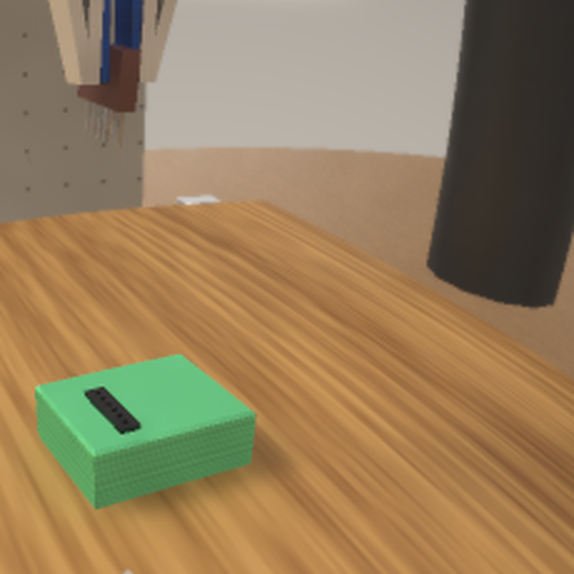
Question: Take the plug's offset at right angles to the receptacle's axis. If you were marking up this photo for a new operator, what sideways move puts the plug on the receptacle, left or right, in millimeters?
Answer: Right, 2 mm
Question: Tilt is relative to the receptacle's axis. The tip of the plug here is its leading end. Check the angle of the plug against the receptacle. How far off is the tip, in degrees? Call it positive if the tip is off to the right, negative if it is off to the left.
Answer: -3.5°
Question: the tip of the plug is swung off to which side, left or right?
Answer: left
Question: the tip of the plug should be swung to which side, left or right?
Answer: right
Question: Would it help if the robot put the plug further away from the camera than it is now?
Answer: No
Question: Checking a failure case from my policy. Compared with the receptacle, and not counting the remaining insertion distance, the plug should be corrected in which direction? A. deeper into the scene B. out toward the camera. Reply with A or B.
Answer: B
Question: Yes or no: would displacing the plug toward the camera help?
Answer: Yes
